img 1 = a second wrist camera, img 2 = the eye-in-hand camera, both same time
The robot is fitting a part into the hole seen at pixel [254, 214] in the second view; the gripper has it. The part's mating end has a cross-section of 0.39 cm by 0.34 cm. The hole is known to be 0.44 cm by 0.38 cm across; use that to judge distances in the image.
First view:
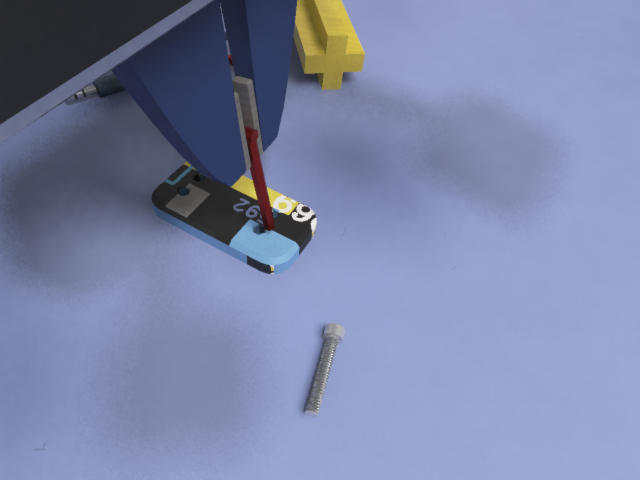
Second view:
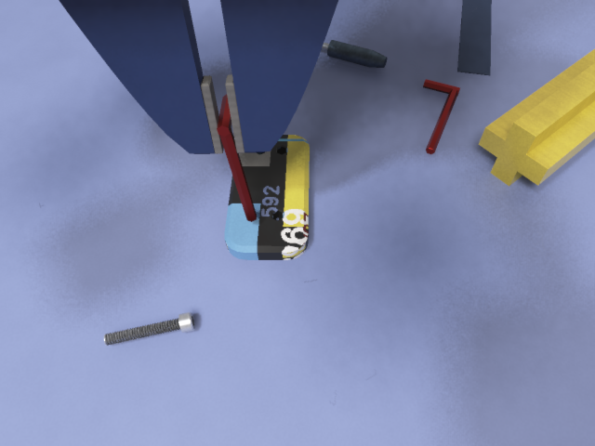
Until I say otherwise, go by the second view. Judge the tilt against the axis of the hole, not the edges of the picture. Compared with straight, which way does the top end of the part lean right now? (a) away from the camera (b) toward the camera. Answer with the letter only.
a

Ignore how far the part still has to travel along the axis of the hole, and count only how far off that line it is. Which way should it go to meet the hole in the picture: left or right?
Right

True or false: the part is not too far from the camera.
True

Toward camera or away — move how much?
4.1 mm away from the camera.

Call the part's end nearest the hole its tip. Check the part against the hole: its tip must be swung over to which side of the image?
Left

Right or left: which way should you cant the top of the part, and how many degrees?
Right, 3.7 degrees

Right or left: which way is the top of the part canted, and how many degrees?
Left, 3.7 degrees
